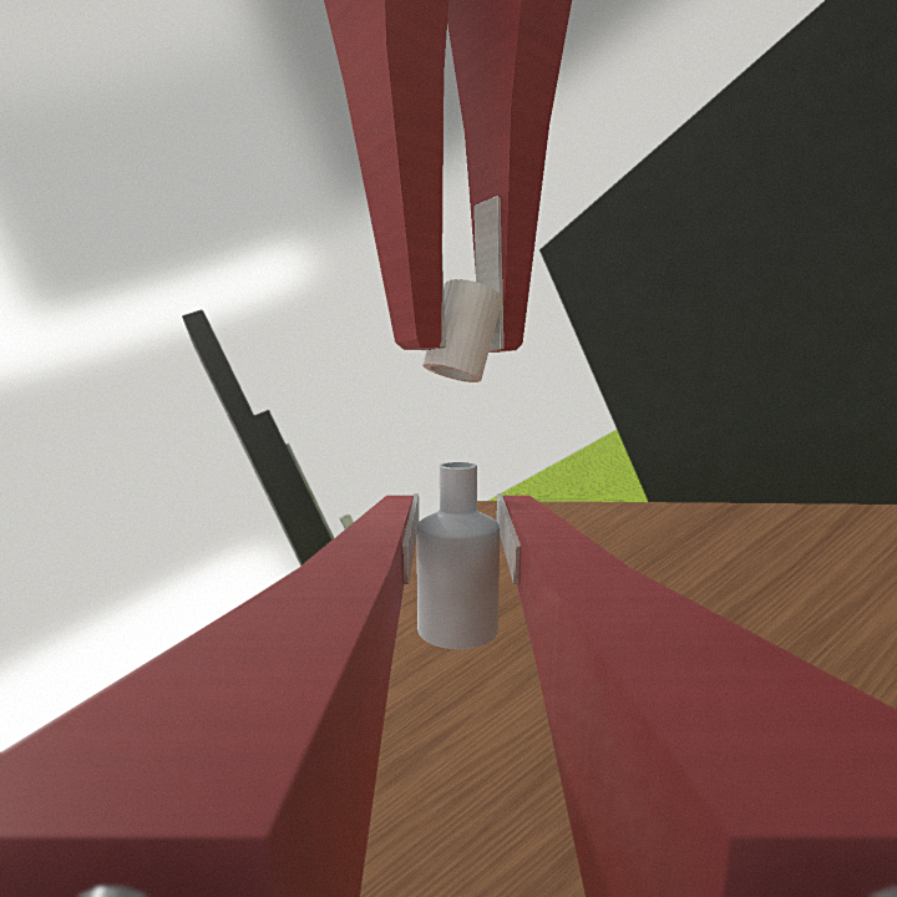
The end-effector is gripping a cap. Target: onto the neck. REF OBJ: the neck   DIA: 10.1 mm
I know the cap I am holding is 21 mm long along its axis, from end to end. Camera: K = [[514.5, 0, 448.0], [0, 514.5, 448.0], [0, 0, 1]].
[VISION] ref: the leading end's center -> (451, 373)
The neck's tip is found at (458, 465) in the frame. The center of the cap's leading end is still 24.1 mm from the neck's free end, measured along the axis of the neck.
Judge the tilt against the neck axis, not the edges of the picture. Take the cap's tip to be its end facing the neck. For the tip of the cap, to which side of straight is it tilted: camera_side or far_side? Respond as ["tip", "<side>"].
["tip", "camera_side"]

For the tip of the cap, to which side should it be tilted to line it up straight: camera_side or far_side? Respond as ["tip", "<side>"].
["tip", "far_side"]

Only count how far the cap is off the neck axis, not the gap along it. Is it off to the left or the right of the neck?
left

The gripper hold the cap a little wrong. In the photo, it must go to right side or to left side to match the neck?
Right side

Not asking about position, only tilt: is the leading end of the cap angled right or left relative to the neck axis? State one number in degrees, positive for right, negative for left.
-15

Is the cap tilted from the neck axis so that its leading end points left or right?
left
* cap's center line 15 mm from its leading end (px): (466, 316)
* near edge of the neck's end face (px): (458, 468)
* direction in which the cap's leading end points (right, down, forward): [-0.25, 0.97, -0.04]
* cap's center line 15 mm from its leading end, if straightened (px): (451, 312)
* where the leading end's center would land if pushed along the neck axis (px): (451, 466)
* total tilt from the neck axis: 19 degrees
